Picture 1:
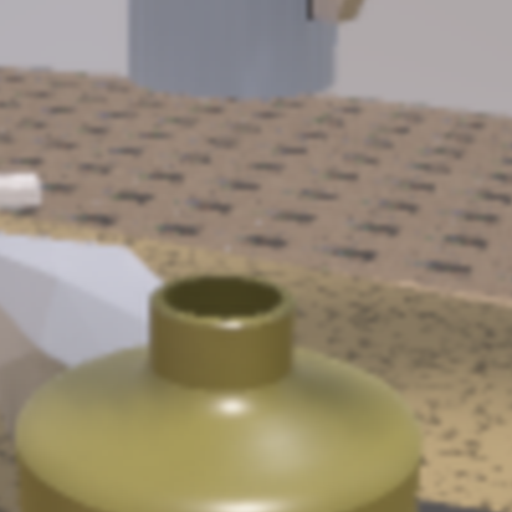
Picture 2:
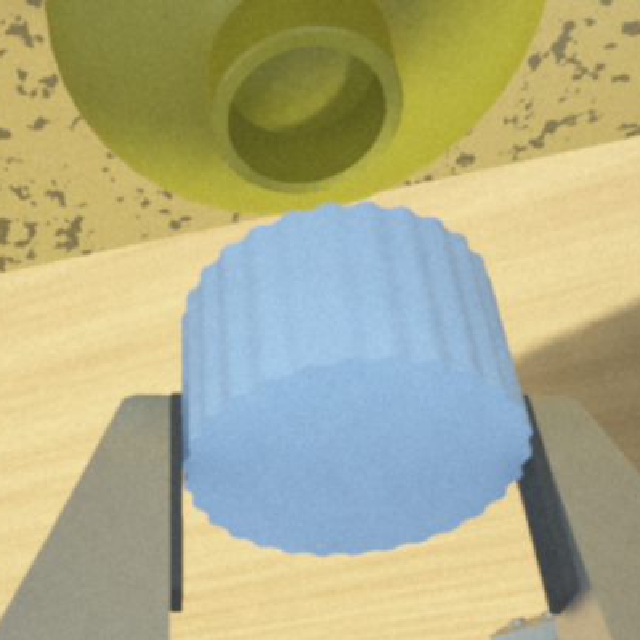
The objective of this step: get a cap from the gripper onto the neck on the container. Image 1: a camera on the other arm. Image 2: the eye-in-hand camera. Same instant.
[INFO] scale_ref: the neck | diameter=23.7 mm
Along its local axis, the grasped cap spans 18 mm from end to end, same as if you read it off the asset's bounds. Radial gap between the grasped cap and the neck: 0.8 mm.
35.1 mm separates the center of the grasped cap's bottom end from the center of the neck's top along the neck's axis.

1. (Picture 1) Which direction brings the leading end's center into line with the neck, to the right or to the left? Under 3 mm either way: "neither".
neither
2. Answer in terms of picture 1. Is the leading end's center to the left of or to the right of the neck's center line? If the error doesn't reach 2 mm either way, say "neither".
neither
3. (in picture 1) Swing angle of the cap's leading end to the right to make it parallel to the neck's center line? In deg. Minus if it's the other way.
0
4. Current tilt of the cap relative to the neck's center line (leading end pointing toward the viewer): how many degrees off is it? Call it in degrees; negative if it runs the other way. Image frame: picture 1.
0
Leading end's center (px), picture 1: (231, 78)
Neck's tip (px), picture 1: (222, 296)
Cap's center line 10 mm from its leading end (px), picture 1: (233, 13)
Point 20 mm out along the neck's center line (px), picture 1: (225, 175)
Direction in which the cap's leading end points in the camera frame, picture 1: [-0.04, 0.90, 0.43]
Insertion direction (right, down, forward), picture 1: [-0.03, 0.90, 0.43]
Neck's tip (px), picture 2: (306, 119)
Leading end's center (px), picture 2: (333, 324)
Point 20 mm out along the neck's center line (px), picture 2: (319, 229)
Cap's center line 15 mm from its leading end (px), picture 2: (349, 442)
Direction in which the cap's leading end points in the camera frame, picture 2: [0.01, -0.82, 0.57]
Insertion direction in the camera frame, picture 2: [0.01, -0.83, 0.56]
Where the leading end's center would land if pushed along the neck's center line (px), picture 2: (306, 114)
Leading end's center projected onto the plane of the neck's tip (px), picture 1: (225, 295)
